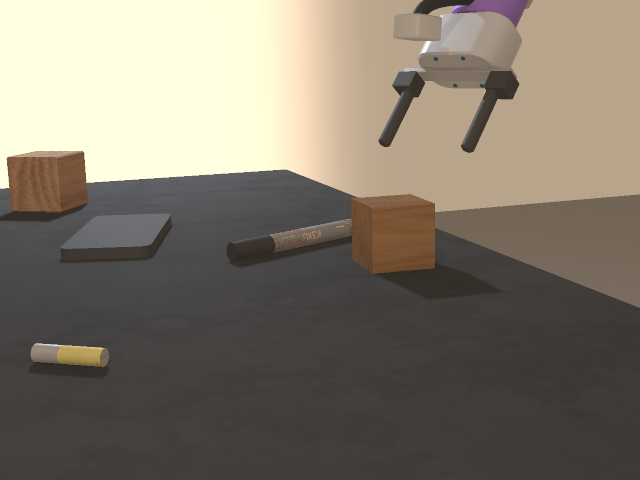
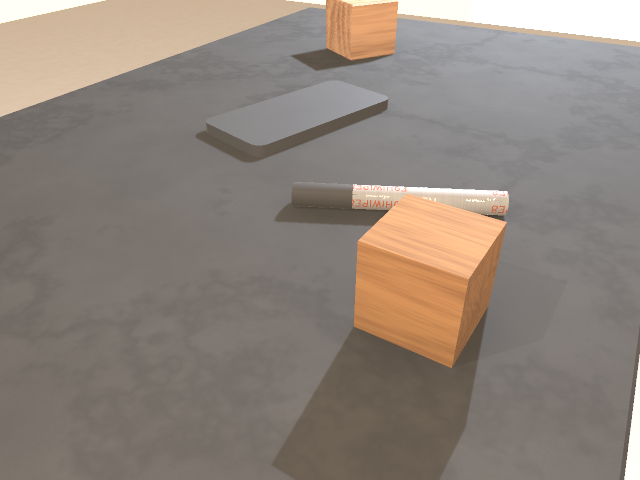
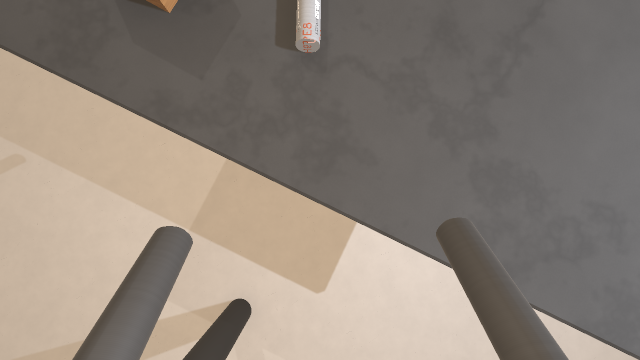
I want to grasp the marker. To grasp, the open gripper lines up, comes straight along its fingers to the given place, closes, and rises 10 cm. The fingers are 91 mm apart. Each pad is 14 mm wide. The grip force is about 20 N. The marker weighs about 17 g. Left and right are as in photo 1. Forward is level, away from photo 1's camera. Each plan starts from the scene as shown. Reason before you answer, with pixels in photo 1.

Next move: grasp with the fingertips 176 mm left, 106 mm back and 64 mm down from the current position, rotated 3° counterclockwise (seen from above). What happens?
Open fingertips: (208, 228) and (278, 240)
Their height above the table: 9 mm
Way in: a finger hits the marker at (293, 230).
Answer: A finger hits the marker on the way in.

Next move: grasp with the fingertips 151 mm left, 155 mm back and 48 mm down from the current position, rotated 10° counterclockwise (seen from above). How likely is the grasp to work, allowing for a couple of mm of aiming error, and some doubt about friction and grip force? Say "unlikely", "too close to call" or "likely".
Open fingertips: (225, 222) and (310, 231)
Their height above the table: 24 mm
Way in: clear.
Between the pads: nothing. They close 5 mm short of it.
Answer: unlikely

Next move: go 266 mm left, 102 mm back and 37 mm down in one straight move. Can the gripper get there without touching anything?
Path of the gripper's tip: (423, 147) to (143, 207)
Height above the table: 72 mm to 35 mm
Nothing is in the way.
Answer: Yes.

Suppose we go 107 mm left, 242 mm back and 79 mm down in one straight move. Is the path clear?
Path of the gripper's tip: (423, 147) to (318, 285)
Height above the table: 72 mm to -6 mm
After 158 mm, a finger hits the cube at (412, 217).
Answer: No.
